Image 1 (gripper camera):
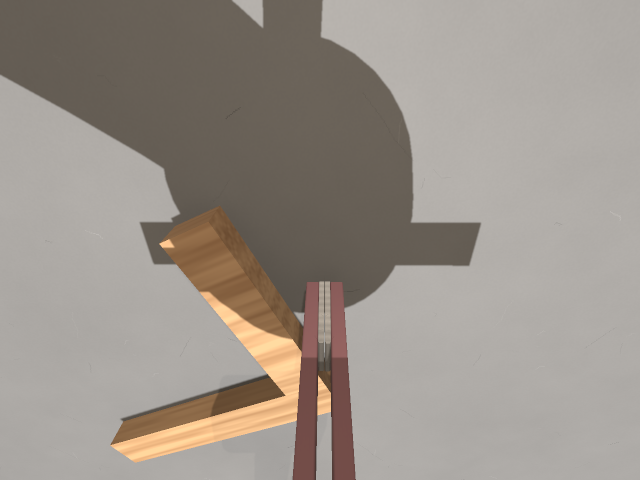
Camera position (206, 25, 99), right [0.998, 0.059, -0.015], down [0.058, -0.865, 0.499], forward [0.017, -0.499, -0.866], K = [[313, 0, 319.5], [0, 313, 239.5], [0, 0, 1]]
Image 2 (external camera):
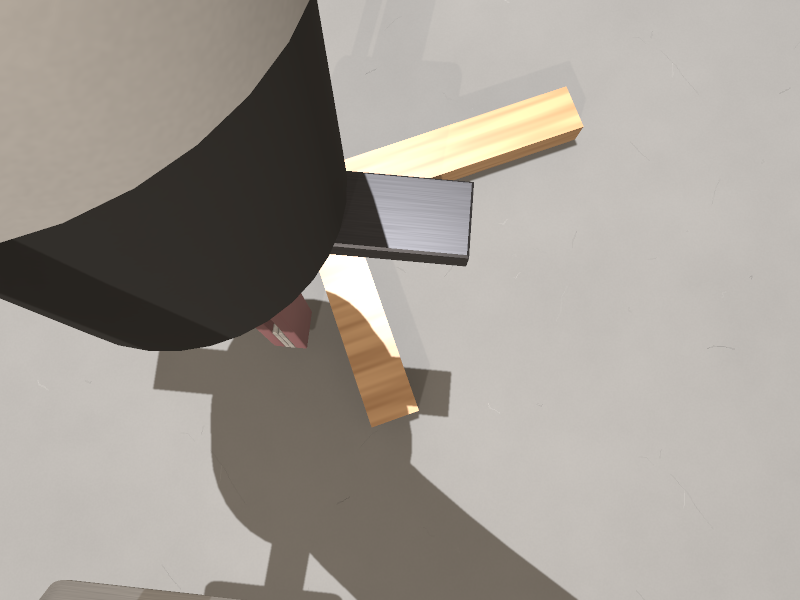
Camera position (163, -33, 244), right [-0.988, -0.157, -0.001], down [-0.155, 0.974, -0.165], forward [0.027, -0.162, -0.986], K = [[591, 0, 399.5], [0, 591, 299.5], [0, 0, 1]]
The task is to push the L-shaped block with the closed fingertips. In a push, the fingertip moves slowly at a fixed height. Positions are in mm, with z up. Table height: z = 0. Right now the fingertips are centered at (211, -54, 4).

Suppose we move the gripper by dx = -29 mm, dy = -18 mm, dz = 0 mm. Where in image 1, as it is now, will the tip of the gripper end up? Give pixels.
(253, 325)

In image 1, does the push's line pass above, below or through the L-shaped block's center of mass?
Above it

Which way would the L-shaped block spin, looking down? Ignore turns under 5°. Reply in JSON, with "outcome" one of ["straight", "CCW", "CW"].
{"outcome": "CCW"}
